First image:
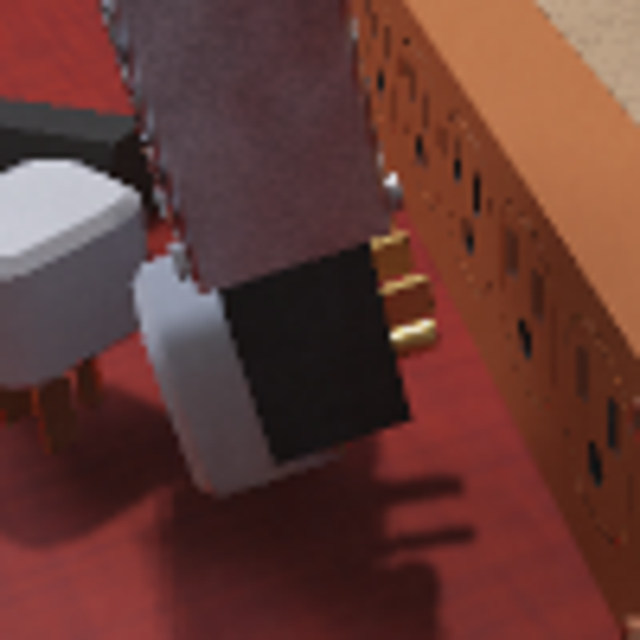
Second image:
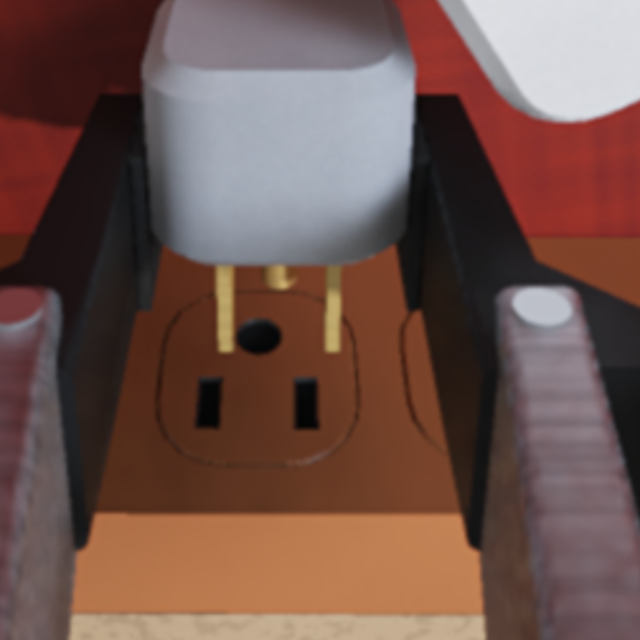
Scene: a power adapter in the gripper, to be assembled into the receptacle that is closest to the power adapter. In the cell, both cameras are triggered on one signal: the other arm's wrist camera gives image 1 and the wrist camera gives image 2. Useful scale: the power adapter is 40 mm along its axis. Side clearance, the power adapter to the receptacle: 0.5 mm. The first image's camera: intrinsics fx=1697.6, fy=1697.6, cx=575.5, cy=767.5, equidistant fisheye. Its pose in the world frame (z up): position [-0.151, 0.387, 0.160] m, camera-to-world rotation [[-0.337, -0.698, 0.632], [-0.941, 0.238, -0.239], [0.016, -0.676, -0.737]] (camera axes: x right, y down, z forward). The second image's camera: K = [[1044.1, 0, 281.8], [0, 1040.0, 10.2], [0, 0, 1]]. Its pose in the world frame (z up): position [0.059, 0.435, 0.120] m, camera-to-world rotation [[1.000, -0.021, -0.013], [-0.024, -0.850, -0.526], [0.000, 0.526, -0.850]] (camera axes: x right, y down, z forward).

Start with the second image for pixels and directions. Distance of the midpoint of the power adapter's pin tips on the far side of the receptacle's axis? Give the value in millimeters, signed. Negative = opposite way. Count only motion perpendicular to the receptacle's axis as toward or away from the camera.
-2

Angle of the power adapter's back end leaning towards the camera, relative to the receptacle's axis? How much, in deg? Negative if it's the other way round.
-9

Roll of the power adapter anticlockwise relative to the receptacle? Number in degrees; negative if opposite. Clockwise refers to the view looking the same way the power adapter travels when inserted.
0

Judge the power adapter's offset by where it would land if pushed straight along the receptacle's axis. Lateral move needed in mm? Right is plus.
-3 mm

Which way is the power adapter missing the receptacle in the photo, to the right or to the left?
It's missing it to the right.

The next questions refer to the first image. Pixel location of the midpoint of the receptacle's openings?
(525, 305)

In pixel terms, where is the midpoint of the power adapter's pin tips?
(428, 300)

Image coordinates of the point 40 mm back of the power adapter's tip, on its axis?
(166, 385)

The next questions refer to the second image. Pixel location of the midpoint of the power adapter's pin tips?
(279, 309)

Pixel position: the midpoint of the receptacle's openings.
(258, 370)

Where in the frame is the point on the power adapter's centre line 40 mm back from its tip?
(278, 19)

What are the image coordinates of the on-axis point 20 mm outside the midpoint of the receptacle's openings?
(257, 264)

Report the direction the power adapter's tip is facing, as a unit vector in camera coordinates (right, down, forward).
[0.00, 0.92, 0.39]

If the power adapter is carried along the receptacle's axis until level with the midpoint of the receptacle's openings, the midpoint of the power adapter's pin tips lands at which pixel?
(278, 382)

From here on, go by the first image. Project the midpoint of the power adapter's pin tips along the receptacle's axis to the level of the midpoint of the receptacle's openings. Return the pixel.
(520, 285)

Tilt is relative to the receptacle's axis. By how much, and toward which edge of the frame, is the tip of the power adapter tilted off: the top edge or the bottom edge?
8° toward the top edge

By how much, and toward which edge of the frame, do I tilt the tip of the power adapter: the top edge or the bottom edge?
8° toward the bottom edge
